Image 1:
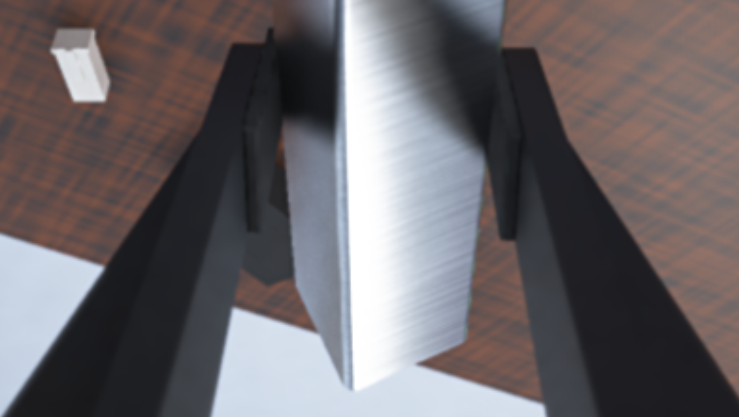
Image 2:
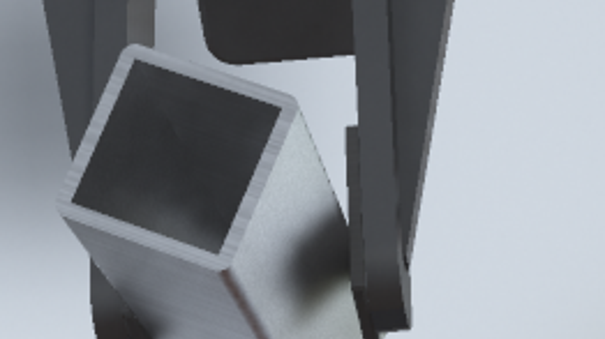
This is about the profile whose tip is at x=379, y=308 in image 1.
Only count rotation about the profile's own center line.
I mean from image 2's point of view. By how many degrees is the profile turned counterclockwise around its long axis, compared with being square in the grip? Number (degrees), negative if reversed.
-26.7

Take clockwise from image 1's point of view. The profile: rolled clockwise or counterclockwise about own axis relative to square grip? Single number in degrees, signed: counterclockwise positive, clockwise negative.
26.7

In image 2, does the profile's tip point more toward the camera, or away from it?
Toward
